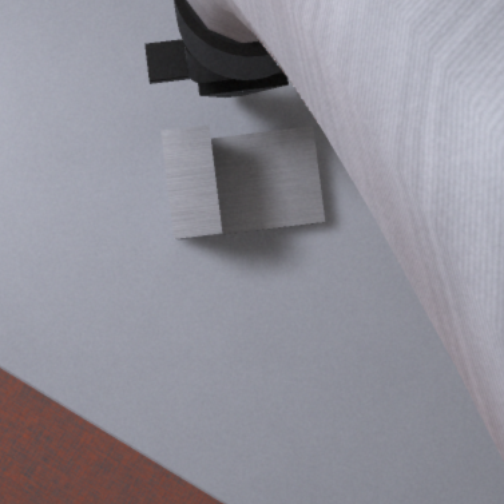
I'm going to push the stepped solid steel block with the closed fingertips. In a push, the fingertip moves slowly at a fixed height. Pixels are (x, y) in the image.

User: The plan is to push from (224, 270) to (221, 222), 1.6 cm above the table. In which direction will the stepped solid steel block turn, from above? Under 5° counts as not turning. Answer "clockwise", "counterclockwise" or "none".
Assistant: none
